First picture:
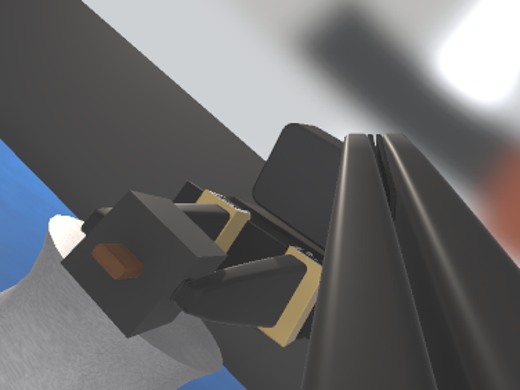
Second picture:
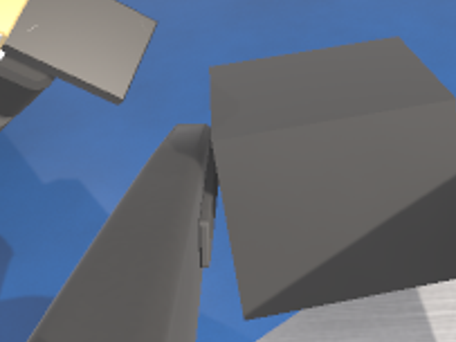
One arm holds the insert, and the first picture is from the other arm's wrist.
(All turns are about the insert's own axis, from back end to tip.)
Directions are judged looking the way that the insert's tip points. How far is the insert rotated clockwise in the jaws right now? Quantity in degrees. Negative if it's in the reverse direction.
-8

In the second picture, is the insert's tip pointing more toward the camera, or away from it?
Away

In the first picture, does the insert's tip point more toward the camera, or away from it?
Toward
